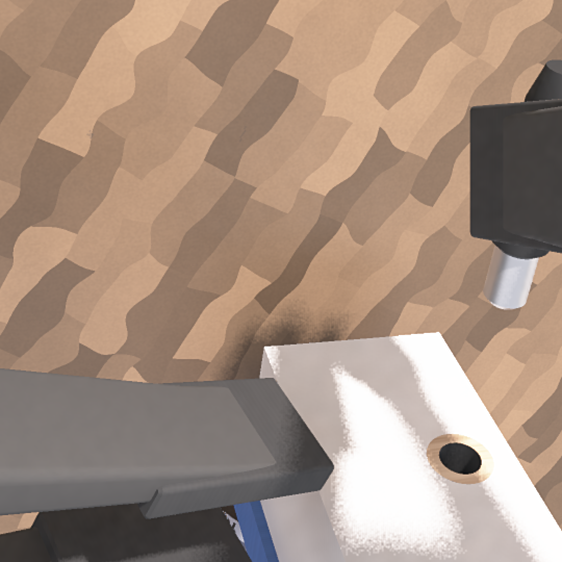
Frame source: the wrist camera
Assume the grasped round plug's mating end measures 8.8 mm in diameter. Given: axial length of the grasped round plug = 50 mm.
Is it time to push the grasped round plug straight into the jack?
Yes. It's lined up and straight, so guide it straight in.

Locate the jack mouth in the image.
(460, 458)

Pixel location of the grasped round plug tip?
(503, 300)

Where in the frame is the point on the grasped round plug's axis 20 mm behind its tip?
(527, 214)

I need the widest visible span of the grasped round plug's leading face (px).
31

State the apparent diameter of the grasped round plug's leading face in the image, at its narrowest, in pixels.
17

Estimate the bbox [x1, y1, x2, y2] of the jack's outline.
[438, 442, 481, 474]

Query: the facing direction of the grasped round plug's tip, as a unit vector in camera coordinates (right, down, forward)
[-0.18, 0.88, 0.45]

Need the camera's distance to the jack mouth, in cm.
22.6 cm

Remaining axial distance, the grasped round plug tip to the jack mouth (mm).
42 mm

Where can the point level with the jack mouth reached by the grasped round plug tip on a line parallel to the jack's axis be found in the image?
(459, 457)

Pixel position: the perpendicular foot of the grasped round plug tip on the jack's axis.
(504, 301)
